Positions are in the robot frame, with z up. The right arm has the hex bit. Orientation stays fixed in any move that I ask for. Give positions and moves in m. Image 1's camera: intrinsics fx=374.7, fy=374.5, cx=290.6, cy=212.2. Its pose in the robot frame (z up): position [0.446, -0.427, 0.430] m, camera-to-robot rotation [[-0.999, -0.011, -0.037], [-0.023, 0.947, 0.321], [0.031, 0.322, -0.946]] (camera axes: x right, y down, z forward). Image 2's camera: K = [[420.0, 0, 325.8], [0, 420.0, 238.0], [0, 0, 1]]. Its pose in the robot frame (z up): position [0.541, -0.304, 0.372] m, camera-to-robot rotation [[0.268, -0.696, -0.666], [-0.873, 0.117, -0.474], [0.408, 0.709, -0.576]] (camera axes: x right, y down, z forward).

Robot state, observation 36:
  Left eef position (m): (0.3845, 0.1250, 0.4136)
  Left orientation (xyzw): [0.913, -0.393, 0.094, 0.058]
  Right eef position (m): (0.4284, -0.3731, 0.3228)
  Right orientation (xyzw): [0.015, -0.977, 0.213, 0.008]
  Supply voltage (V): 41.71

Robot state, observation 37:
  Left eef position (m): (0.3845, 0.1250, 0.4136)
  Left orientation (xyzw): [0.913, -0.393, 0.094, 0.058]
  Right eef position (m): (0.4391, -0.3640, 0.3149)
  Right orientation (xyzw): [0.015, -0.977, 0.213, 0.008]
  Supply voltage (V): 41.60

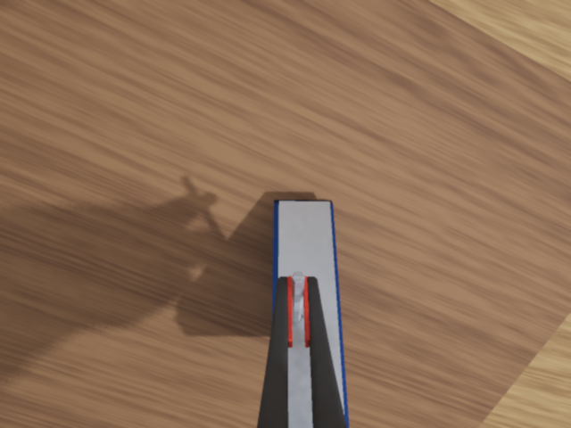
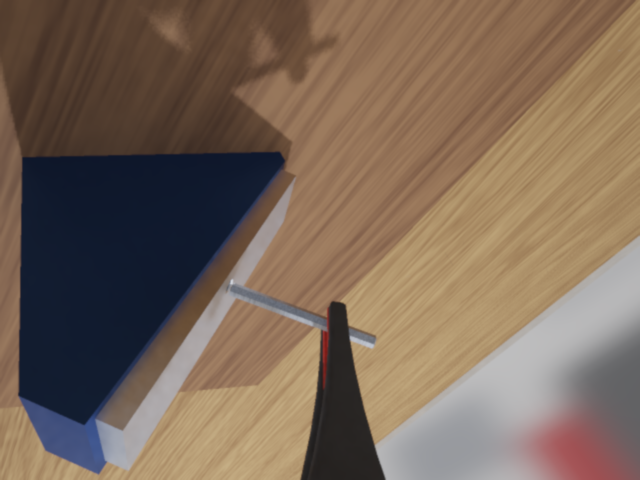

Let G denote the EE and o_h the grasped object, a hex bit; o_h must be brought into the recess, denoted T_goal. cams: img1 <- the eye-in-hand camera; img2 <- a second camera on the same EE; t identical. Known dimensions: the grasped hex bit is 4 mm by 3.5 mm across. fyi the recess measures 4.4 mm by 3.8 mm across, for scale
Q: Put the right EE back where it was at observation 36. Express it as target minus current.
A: (-0.0107, -0.0091, 0.0079)
